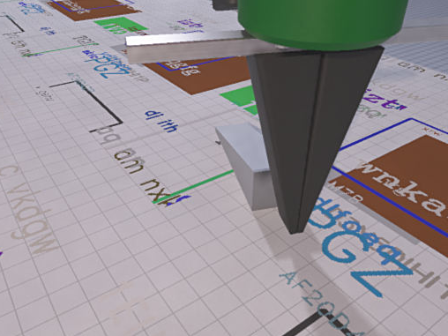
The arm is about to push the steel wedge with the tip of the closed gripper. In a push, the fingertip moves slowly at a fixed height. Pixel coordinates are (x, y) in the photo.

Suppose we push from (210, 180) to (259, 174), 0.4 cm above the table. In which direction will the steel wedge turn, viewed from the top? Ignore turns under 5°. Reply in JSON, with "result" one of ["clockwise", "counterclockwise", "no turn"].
{"result": "counterclockwise"}
